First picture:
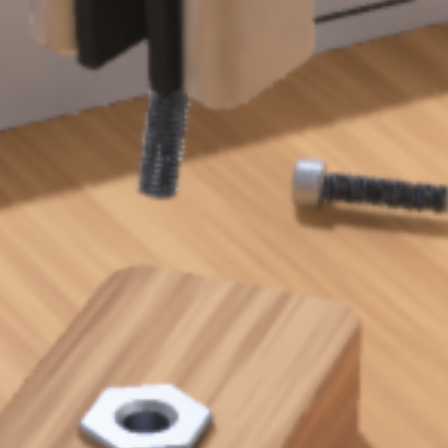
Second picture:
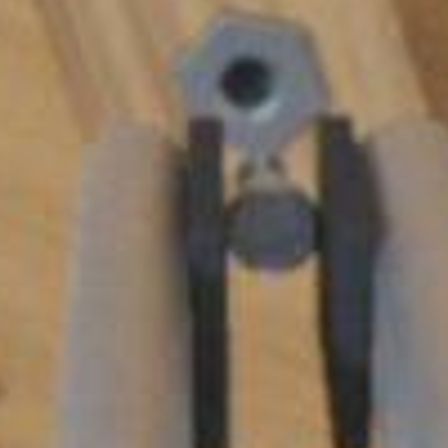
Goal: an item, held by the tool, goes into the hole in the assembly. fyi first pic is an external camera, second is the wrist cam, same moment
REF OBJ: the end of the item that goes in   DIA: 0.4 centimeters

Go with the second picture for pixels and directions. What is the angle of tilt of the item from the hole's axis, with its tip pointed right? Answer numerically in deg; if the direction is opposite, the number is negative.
-1.2

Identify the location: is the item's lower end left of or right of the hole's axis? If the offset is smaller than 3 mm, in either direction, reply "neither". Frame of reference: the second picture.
neither

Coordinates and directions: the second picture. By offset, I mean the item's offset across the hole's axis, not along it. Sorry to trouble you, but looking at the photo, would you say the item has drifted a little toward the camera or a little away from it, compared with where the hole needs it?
toward

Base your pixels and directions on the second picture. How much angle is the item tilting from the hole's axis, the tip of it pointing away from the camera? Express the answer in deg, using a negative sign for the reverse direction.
11.9

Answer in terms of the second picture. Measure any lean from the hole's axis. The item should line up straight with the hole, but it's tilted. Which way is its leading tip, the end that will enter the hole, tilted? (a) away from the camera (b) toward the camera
a
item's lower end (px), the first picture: [156, 192]
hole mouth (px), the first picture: [146, 416]
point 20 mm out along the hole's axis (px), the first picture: [143, 247]
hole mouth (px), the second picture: [247, 87]
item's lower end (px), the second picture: [260, 177]
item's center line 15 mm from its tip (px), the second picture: [269, 216]
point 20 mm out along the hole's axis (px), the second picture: [256, 173]
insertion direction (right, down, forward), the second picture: [-0.01, -0.17, 0.98]
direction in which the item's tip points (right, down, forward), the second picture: [-0.01, 0.04, 1.00]
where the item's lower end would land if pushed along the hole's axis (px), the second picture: [249, 66]
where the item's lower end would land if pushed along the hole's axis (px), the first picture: [158, 409]

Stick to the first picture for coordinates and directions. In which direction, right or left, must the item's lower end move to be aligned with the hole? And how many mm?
left, 1.3 mm

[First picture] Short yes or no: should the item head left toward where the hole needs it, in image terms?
Yes
